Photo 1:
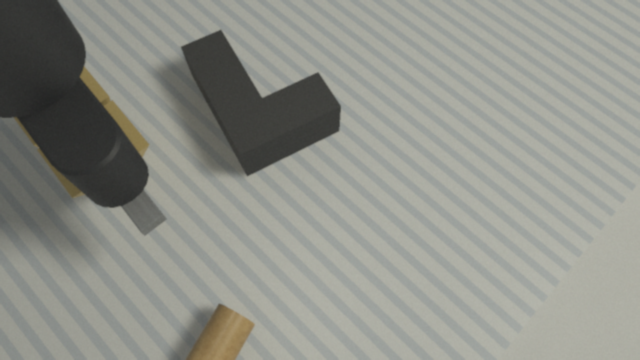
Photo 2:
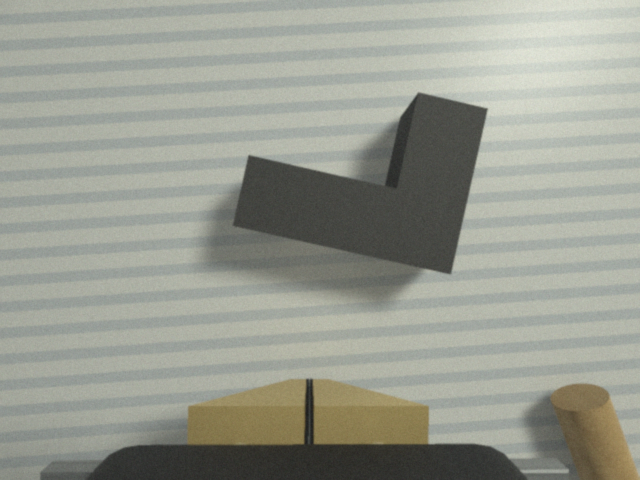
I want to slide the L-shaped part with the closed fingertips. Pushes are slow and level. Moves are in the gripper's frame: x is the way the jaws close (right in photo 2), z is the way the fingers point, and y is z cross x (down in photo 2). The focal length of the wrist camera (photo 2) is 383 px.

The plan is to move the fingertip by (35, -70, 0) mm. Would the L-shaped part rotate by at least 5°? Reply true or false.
true

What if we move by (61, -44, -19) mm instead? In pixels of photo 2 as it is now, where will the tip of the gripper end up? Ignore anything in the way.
(487, 294)
